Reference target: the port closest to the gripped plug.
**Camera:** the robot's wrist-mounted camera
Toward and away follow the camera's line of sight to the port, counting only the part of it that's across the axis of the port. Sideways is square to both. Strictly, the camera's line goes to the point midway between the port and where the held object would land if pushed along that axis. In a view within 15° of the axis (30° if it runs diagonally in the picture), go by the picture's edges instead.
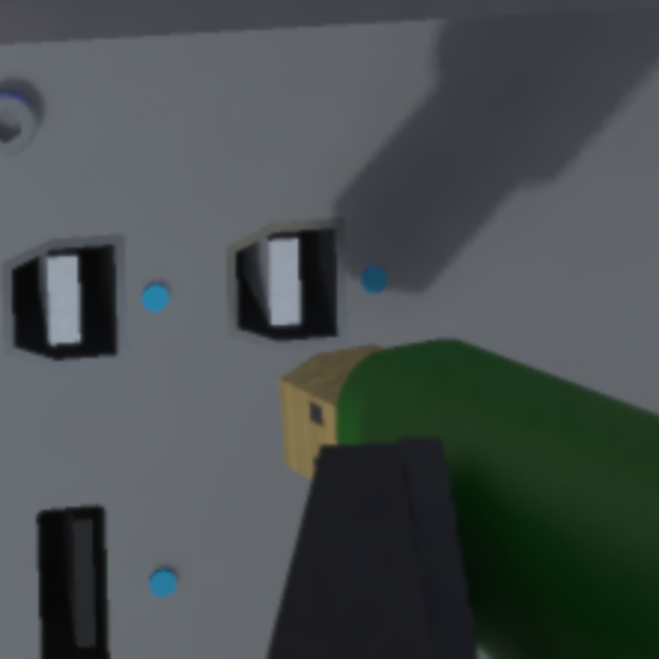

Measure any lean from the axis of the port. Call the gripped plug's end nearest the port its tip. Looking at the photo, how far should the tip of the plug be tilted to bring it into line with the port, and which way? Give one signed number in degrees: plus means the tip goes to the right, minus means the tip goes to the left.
16°
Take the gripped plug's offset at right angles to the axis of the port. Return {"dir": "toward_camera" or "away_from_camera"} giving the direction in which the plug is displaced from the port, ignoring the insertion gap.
{"dir": "away_from_camera"}
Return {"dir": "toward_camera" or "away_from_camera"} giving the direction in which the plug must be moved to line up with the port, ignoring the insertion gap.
{"dir": "toward_camera"}
